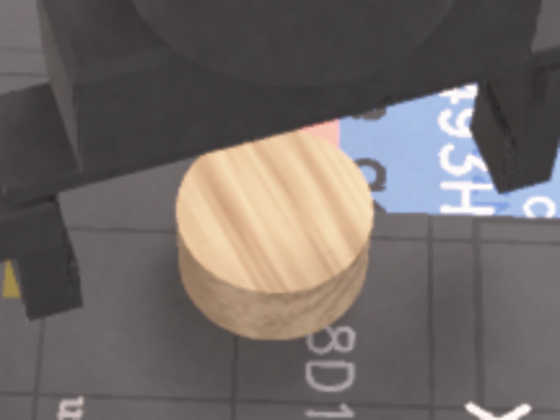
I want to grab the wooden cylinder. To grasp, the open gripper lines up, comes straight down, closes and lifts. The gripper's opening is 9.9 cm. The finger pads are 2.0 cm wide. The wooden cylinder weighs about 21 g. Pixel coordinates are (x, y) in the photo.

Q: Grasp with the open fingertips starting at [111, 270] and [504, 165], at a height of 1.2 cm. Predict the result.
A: It's held firmly, and lifts cleanly.
